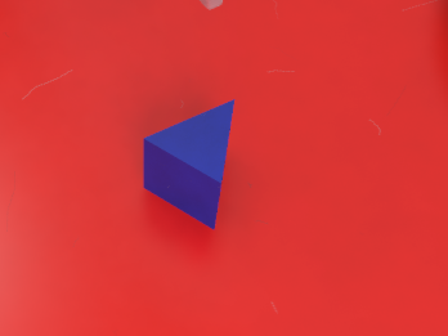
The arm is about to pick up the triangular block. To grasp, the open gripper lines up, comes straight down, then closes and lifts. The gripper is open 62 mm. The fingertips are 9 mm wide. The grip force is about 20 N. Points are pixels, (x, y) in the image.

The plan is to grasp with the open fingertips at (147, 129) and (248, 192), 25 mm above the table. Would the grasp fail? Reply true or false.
false
